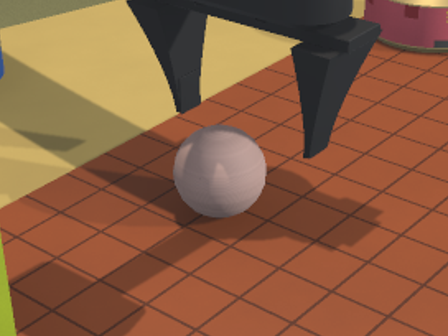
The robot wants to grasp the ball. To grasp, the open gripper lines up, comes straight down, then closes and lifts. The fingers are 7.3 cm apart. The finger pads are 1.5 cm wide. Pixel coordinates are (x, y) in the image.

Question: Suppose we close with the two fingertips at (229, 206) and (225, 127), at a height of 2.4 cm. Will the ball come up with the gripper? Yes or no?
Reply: Yes
